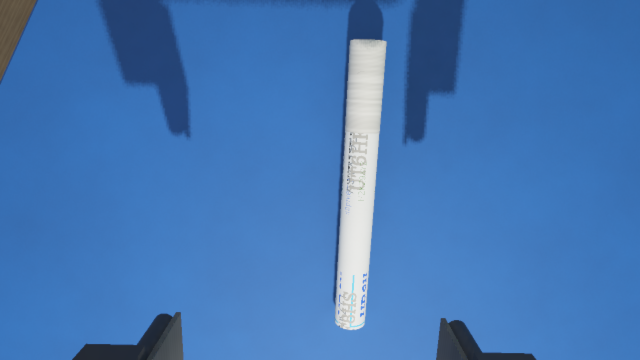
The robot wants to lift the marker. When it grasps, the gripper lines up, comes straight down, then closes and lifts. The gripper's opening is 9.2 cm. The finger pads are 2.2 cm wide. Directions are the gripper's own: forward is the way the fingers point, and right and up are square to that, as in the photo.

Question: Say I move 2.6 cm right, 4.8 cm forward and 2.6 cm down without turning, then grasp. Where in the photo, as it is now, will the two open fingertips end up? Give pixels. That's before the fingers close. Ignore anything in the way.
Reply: [270, 324] and [456, 328]

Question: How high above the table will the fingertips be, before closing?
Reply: 2.1 cm

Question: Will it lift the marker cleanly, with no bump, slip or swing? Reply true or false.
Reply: false
